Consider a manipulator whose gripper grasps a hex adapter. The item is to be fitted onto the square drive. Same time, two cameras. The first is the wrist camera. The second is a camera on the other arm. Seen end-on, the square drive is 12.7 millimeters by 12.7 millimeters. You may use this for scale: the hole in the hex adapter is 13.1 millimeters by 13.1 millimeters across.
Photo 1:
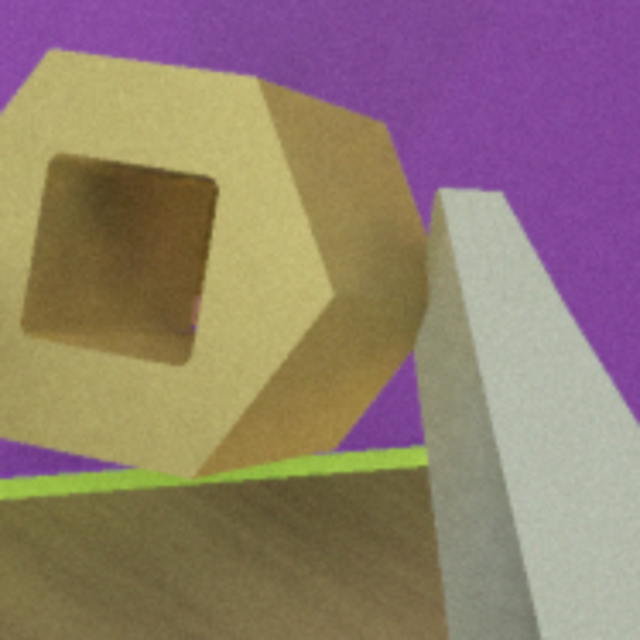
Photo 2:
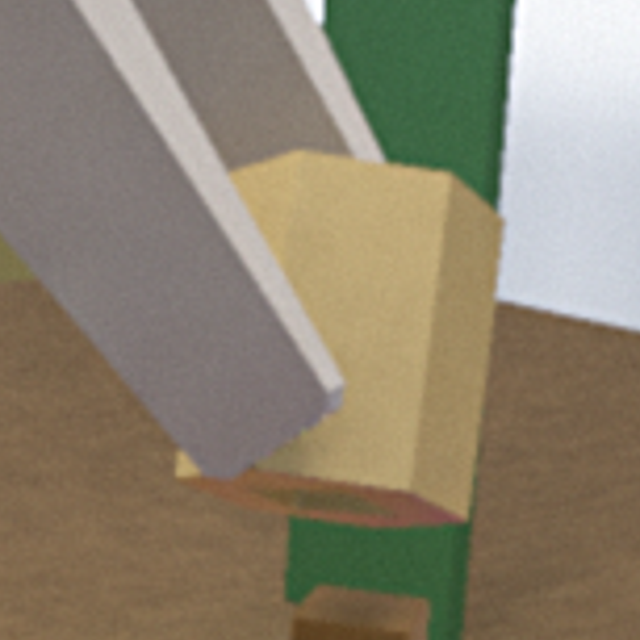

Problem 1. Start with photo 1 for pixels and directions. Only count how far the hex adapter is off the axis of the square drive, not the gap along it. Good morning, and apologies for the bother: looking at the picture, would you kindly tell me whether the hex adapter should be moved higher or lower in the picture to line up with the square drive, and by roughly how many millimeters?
Higher, by 5.2 mm
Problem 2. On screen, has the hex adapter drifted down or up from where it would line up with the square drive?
Down
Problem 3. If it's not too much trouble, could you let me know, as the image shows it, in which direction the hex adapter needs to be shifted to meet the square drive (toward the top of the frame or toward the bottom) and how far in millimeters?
Toward the top of the frame, 5.2 mm
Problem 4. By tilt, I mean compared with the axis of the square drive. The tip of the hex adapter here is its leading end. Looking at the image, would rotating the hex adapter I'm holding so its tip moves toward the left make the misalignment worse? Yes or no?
No
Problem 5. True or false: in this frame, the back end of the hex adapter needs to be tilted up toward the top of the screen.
True
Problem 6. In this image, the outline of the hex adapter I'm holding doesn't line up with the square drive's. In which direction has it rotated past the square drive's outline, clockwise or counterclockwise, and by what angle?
Clockwise, 14°.
